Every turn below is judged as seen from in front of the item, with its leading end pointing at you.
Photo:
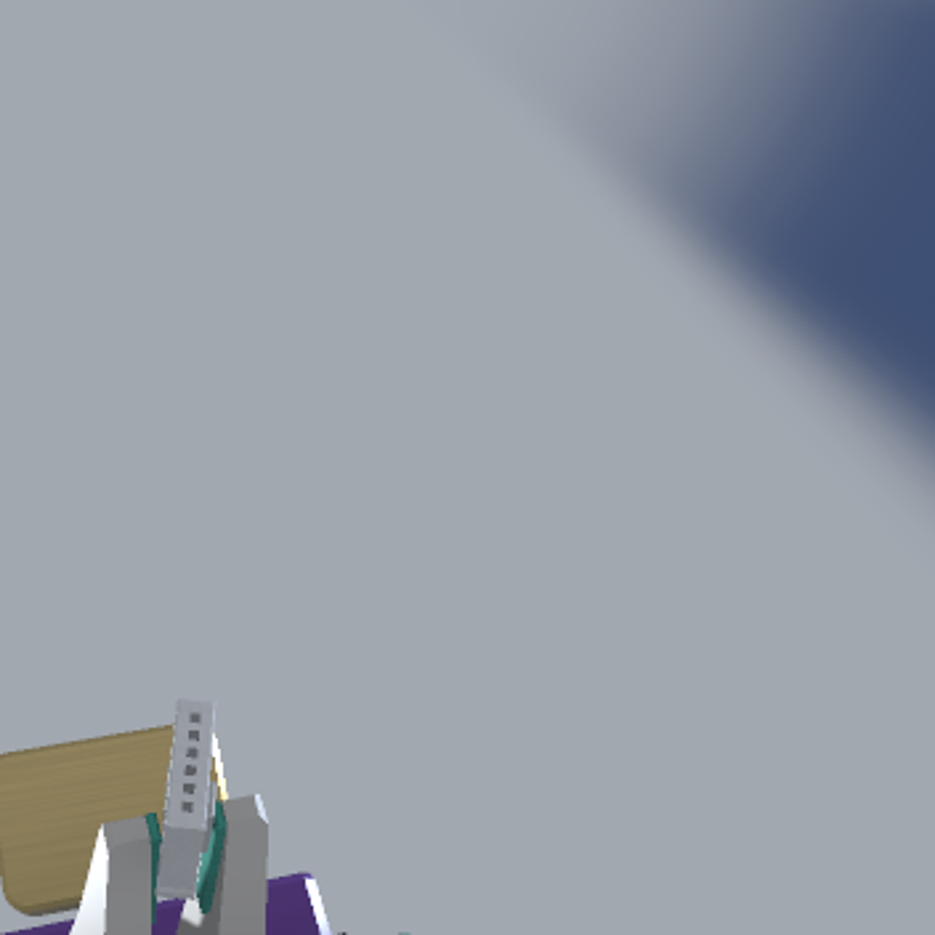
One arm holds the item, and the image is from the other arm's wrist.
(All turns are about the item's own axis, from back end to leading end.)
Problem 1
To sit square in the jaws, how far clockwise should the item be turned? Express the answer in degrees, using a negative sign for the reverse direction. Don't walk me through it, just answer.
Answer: -17.6

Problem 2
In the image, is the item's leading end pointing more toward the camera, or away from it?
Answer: Toward
